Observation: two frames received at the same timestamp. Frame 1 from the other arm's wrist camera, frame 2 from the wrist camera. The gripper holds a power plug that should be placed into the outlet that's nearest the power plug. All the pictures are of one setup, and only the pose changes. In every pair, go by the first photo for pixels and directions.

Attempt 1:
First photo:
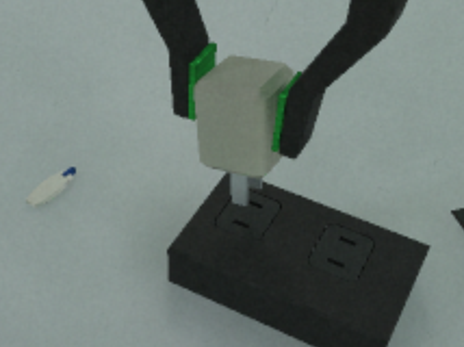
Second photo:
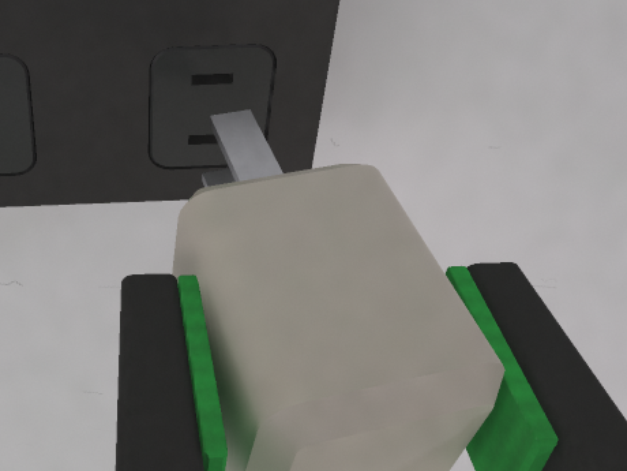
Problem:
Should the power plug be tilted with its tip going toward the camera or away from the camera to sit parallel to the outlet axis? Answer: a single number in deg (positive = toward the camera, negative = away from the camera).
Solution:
-11

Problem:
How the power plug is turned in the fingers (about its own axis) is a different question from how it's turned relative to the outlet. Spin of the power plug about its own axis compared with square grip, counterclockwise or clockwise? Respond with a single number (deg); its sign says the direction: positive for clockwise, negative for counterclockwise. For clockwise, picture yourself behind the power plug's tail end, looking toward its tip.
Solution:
1

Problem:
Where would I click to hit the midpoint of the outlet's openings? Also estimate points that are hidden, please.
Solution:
(248, 213)

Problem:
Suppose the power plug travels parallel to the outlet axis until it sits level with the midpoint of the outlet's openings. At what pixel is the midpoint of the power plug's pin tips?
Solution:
(244, 218)

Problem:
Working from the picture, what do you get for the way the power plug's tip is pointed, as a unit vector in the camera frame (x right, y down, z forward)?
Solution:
[0.07, 0.76, 0.65]

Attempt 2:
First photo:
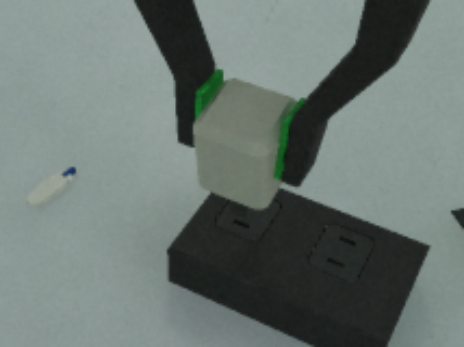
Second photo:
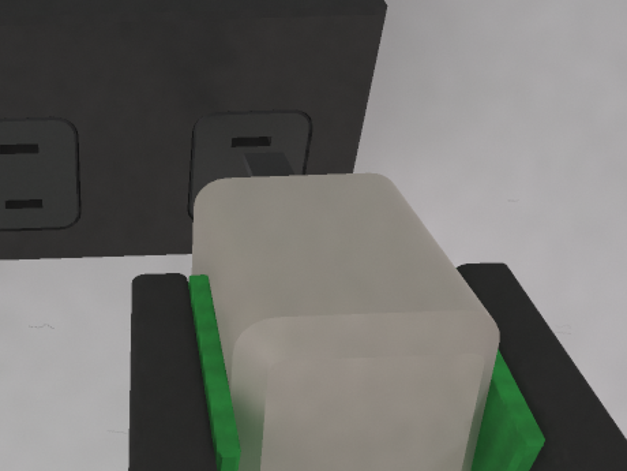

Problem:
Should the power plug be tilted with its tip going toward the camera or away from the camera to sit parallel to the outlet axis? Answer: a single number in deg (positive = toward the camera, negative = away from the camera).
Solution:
9

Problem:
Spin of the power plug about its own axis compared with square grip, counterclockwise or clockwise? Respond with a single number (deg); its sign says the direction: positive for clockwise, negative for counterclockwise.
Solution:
0

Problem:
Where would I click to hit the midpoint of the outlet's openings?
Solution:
(248, 213)

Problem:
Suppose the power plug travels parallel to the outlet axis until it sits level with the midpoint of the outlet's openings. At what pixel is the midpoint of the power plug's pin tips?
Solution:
(243, 223)

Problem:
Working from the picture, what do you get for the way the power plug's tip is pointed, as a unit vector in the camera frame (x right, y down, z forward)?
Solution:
[0.07, 0.49, 0.87]

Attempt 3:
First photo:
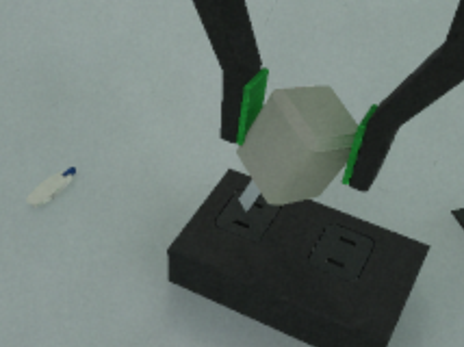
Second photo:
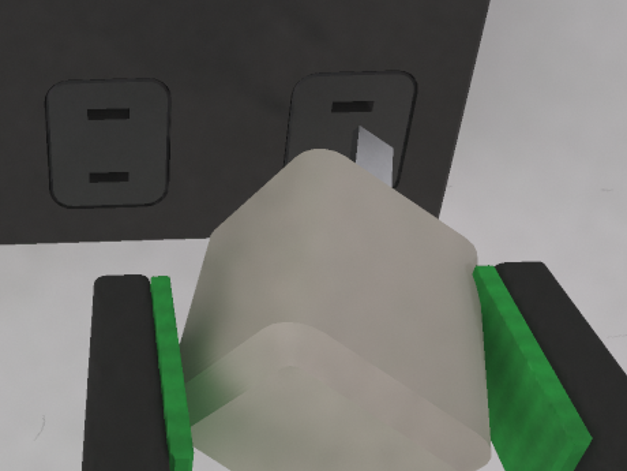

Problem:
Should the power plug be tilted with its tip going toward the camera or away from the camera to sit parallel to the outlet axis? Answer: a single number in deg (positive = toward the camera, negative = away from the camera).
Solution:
1

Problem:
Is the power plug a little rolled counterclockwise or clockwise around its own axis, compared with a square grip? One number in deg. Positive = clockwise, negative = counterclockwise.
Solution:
30

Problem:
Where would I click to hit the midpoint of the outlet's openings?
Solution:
(248, 213)

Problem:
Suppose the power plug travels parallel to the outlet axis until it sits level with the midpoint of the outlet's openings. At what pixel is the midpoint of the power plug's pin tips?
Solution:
(253, 221)

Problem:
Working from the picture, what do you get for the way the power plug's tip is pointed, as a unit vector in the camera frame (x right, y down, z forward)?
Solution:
[-0.37, 0.52, 0.77]

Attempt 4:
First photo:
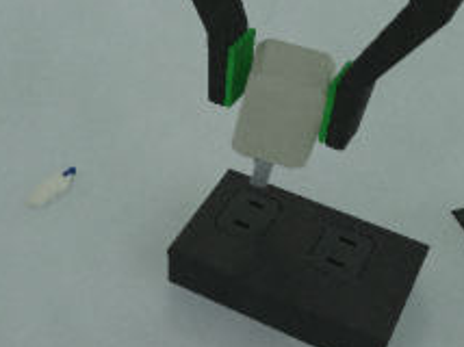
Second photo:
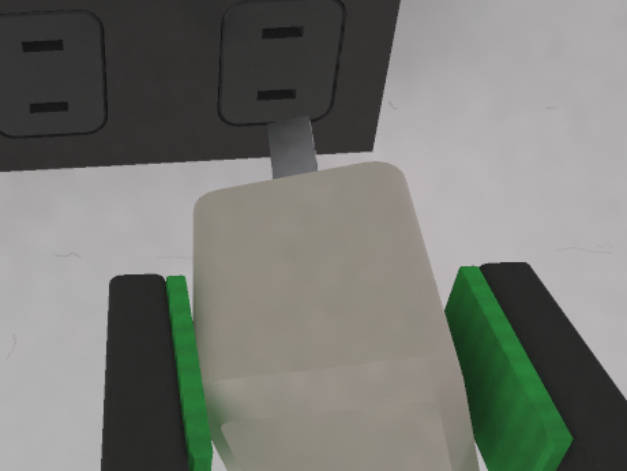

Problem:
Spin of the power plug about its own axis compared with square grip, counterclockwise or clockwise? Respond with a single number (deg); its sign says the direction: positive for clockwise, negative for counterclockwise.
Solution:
-20

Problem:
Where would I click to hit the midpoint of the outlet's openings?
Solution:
(248, 213)

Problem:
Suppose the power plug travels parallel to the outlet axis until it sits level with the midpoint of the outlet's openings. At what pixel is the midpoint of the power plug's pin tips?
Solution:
(254, 207)

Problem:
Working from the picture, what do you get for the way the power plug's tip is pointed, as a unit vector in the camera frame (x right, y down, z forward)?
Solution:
[-0.17, 0.60, 0.78]

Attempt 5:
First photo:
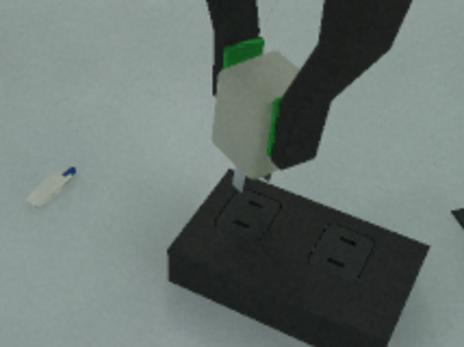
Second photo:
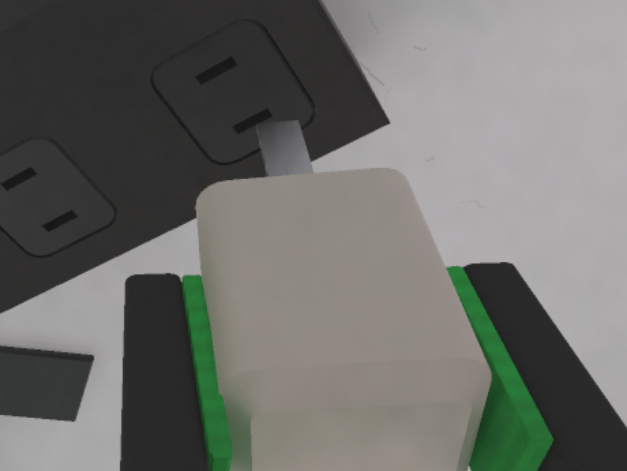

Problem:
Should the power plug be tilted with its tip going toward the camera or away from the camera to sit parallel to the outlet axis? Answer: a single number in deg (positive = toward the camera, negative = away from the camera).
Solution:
1

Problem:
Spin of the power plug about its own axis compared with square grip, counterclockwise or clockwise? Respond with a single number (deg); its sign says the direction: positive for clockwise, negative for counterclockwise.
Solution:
-7

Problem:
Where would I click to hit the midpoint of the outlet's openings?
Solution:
(248, 213)

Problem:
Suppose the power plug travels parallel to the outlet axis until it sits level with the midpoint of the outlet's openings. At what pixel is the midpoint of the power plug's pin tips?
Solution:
(248, 203)

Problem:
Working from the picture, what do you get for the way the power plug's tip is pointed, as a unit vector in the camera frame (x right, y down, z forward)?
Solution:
[-0.07, 0.60, 0.80]
